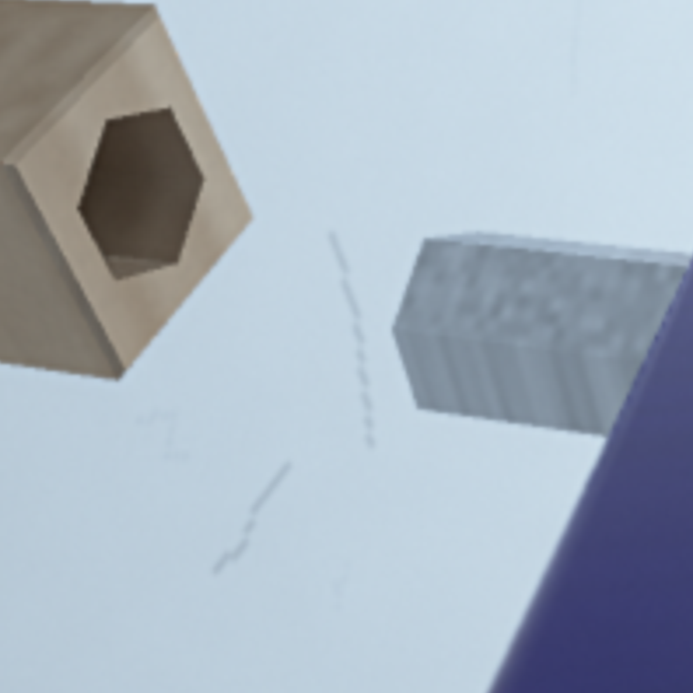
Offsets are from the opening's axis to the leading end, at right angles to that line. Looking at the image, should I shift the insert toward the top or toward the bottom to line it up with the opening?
Shift it toward the top of the image.
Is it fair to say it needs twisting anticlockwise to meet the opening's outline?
Yes
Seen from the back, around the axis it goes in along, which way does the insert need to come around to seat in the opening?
Counterclockwise
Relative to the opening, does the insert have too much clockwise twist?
Yes.
